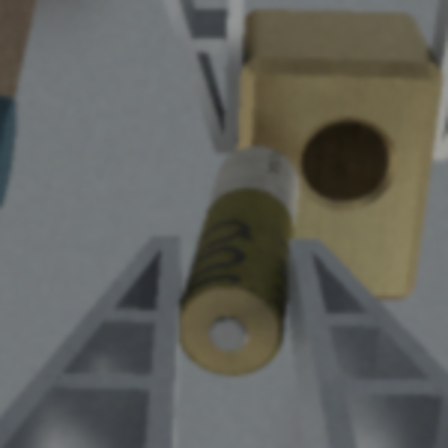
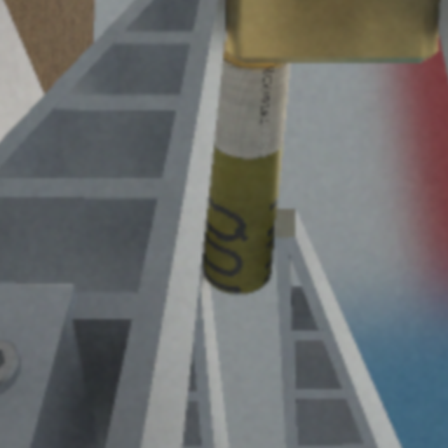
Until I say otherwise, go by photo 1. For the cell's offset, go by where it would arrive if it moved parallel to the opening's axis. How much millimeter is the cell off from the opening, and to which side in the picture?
15.6 mm to the left
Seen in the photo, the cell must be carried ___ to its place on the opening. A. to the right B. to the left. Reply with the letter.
A
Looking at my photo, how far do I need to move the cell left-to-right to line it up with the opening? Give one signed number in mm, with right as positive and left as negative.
+15.6 mm
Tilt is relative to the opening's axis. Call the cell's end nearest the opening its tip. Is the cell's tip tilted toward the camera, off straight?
No.
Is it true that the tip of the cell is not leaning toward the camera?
Yes
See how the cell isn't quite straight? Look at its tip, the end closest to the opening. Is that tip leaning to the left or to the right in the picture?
Right
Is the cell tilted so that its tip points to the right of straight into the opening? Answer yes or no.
yes
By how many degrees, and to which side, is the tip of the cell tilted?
4.3° to the right
